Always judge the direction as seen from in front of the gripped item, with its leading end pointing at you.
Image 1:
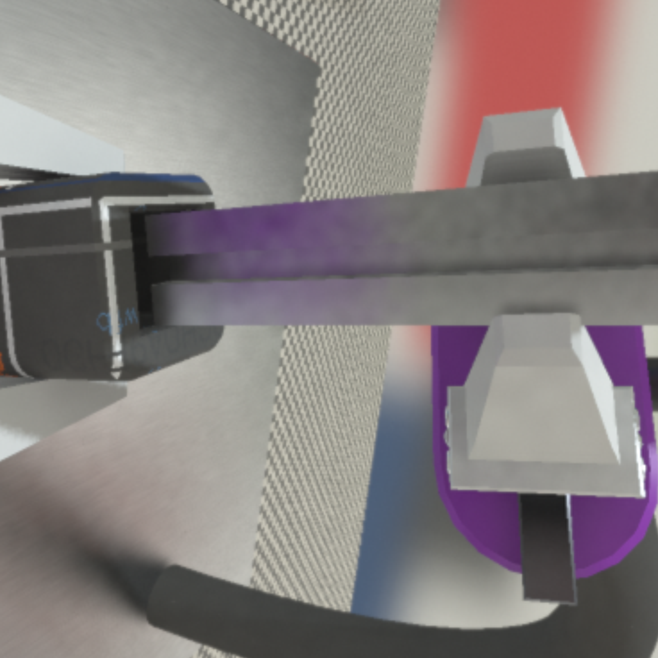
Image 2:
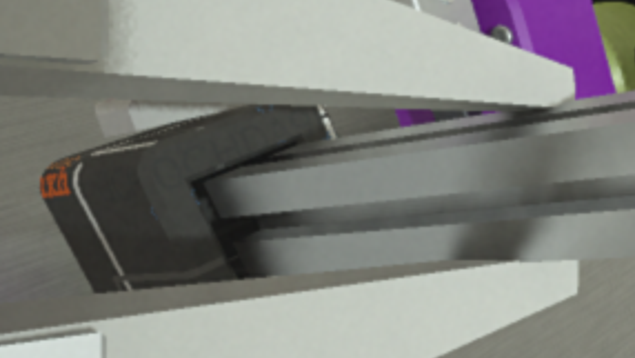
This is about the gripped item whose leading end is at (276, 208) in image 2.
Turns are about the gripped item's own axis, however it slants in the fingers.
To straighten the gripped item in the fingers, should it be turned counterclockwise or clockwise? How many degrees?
counterclockwise, 22 deg
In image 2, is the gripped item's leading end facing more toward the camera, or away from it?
away
